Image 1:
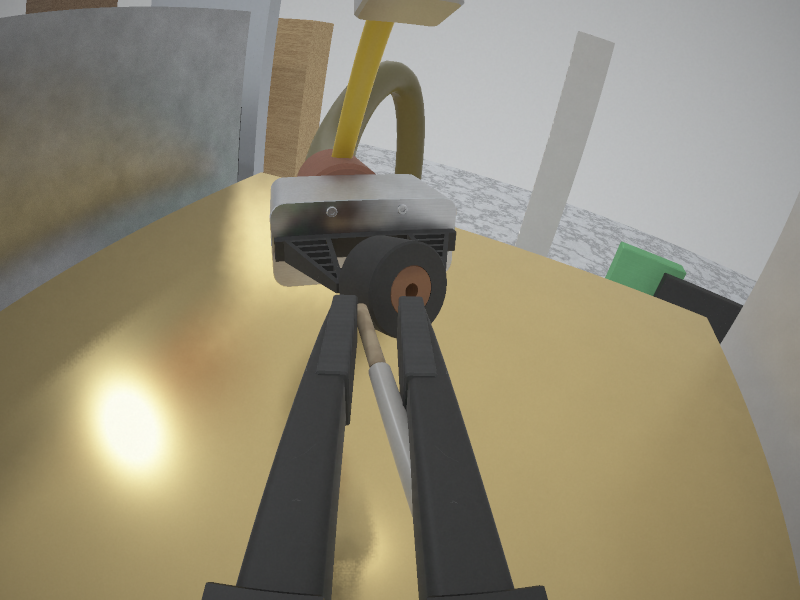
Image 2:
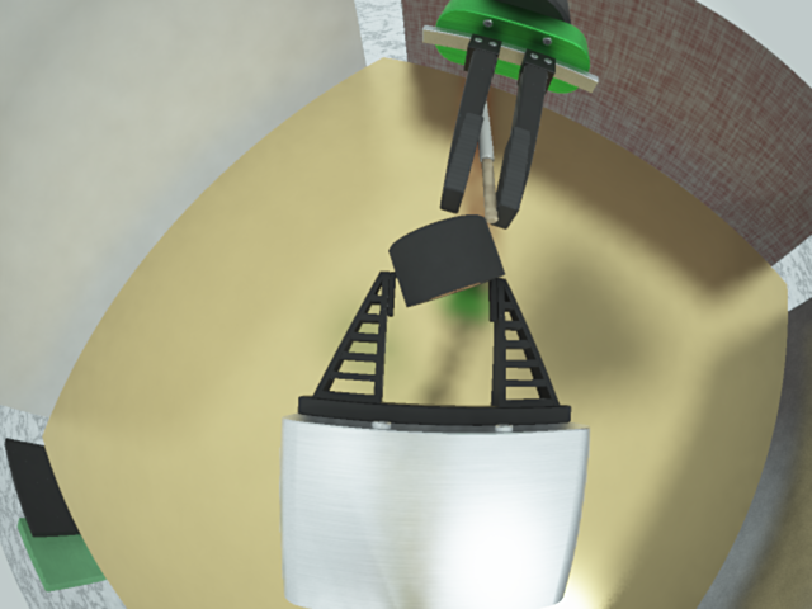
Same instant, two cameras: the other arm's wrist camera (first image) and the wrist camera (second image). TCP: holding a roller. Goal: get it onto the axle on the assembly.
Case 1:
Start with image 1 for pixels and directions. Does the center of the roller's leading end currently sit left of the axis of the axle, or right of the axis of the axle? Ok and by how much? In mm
19 mm right

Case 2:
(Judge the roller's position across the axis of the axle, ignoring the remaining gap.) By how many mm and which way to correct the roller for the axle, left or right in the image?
19 mm left

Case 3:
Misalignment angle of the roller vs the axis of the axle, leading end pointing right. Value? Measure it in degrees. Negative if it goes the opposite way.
27

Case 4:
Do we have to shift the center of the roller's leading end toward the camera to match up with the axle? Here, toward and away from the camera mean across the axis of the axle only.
yes

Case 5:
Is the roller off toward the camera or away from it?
away

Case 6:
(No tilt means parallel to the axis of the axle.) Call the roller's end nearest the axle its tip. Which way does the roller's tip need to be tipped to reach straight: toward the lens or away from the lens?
Away from the lens, by 7°.
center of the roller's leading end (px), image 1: (411, 291)
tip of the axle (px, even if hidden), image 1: (359, 308)
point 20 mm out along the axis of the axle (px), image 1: (350, 278)
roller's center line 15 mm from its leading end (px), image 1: (387, 283)
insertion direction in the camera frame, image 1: [0.25, 0.52, -0.82]
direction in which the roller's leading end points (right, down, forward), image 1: [0.61, 0.21, -0.76]
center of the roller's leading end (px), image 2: (436, 234)
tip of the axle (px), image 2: (491, 220)
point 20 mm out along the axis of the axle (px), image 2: (493, 270)
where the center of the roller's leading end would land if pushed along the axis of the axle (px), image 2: (437, 215)
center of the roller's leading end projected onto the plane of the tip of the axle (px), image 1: (418, 303)

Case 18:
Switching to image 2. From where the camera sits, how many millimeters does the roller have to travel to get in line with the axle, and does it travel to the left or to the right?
20 mm, to the right
